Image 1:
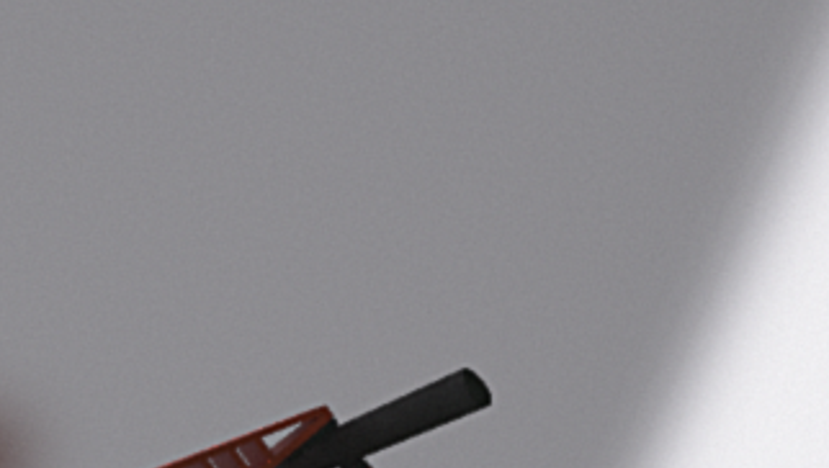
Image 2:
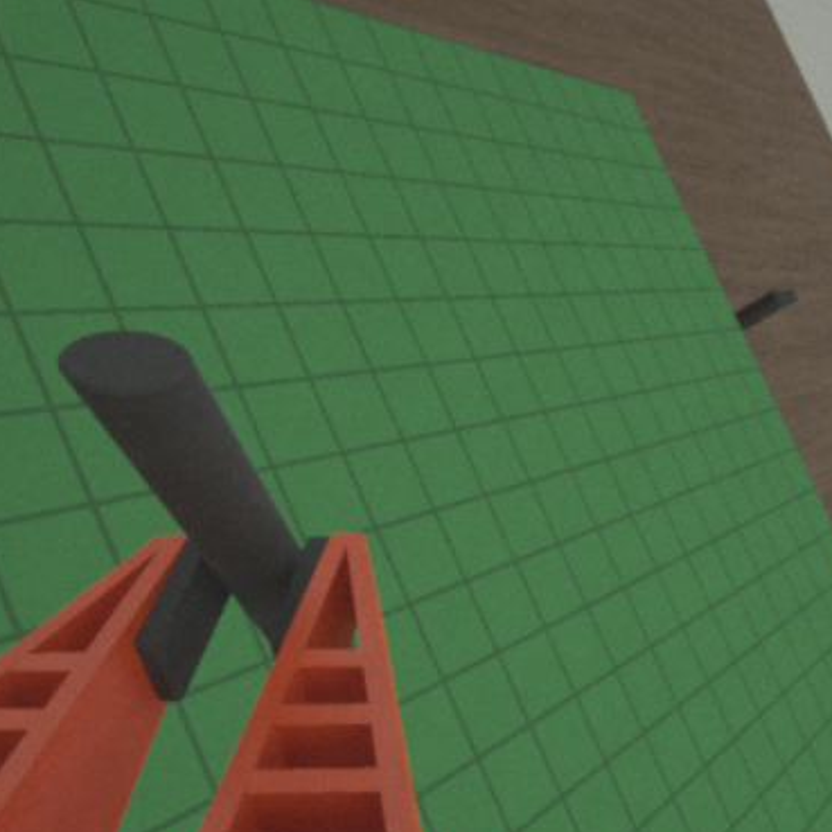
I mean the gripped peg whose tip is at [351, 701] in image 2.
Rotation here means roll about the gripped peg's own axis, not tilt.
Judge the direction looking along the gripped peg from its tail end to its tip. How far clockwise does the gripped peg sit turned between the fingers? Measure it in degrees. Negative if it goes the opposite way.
8

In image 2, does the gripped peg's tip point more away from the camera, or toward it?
Away

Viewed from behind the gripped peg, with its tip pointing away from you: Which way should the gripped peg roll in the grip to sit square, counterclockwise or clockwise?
Counterclockwise

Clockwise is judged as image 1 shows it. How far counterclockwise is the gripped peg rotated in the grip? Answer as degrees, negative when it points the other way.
8

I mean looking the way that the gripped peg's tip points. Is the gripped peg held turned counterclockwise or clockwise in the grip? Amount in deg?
Clockwise, 8°
